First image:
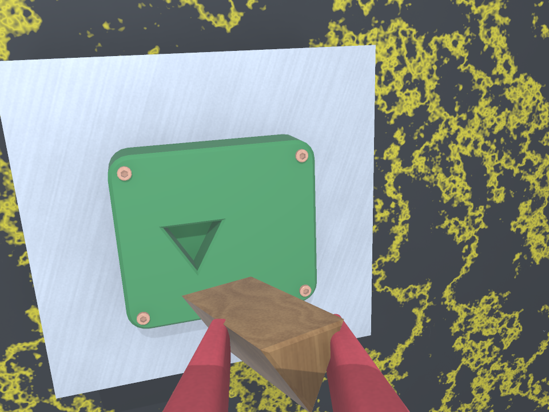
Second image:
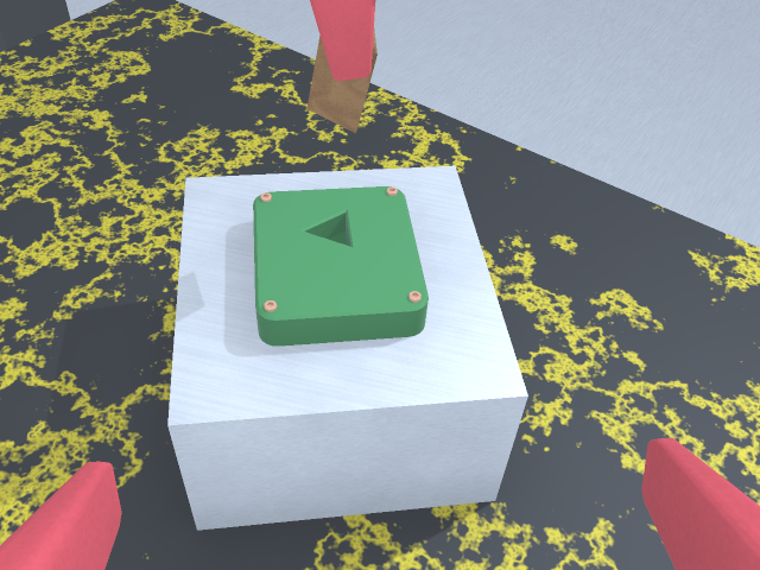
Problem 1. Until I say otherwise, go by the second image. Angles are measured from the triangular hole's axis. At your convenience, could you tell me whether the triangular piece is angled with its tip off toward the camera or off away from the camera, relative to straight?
Away
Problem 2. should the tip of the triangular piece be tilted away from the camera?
no
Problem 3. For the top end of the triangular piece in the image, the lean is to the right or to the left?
right
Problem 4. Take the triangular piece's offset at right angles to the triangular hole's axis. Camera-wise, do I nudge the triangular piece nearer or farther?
nearer
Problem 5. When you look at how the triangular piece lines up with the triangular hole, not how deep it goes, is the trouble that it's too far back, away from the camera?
Yes
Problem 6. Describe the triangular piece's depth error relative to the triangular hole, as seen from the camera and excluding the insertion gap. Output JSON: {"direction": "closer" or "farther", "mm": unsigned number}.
{"direction": "farther", "mm": 1.1}
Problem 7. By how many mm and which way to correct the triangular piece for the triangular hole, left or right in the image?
1.6 mm left
